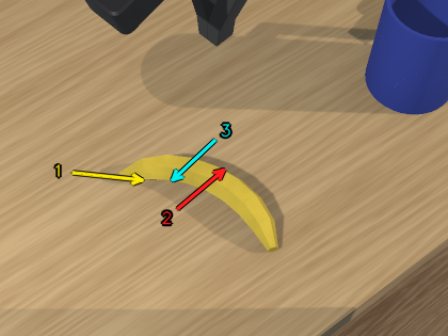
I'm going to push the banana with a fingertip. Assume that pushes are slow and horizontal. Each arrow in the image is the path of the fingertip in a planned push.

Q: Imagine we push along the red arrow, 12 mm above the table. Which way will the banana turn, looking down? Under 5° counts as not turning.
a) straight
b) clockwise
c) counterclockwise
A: b
